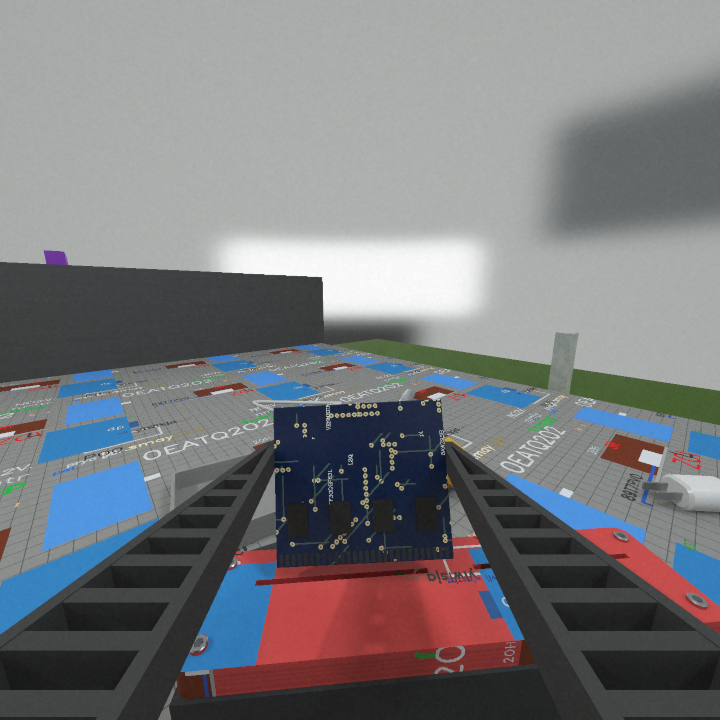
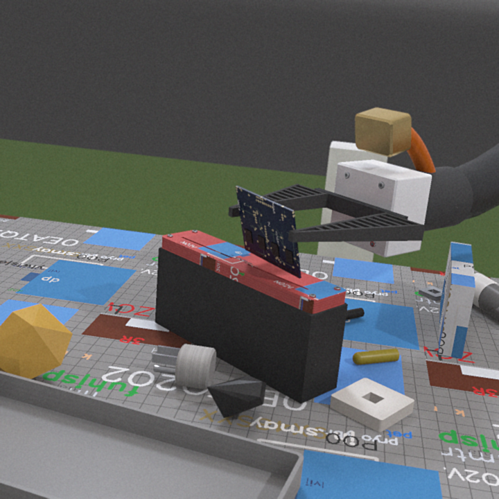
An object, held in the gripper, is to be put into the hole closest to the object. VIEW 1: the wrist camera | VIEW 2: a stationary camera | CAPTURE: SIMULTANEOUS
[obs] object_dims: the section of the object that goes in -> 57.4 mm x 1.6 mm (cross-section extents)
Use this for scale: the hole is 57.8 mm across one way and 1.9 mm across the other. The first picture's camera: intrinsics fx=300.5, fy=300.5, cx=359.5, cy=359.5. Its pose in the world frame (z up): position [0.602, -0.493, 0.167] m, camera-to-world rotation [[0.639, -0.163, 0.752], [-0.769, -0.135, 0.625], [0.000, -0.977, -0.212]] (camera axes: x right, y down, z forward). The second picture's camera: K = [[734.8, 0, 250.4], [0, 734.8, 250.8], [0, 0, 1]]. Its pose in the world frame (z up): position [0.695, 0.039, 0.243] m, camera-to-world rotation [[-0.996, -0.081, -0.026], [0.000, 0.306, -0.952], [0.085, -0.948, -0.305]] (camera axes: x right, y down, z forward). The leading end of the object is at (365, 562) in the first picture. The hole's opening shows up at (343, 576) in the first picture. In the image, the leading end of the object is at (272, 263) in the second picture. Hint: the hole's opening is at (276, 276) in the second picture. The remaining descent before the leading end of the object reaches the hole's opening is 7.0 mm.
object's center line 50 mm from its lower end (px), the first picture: (357, 407)
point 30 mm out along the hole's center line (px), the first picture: (342, 497)
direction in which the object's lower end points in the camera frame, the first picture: [0.05, 0.99, -0.10]
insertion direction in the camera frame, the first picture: [0.00, 0.98, 0.21]
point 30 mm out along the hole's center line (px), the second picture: (281, 234)
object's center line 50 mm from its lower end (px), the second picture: (263, 199)
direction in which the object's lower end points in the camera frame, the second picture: [0.12, 0.84, 0.52]
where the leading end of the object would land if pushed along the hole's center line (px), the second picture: (271, 272)
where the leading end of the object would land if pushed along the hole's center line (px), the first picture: (365, 579)
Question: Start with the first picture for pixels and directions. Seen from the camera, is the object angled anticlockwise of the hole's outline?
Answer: No
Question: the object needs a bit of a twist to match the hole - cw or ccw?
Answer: ccw
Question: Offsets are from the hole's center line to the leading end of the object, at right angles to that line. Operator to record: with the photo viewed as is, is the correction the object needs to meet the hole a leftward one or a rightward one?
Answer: Leftward
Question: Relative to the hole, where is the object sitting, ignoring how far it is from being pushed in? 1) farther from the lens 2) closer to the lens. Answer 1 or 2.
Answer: 2
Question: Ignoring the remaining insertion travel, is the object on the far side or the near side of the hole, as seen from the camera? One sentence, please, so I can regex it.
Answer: It is on the near side.
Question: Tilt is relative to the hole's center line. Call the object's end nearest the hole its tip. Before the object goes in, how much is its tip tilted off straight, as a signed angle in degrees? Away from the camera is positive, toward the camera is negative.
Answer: -18.2°
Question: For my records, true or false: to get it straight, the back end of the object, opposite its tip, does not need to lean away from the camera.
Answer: True
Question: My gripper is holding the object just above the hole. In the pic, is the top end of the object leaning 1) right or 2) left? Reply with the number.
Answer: 2
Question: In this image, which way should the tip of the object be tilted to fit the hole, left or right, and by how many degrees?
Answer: Left, 2.6 degrees
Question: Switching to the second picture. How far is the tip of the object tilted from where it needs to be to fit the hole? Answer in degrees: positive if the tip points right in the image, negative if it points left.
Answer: +10.9°
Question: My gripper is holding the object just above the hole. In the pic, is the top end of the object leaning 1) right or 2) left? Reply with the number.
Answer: 2
